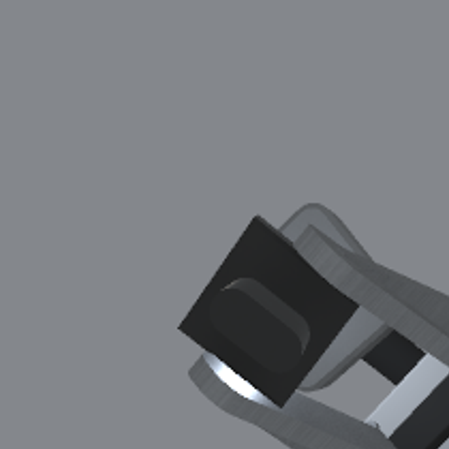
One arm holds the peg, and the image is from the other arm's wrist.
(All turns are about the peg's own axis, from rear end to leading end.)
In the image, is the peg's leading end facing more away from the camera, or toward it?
Toward
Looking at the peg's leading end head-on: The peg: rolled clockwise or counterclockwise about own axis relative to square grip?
Counterclockwise
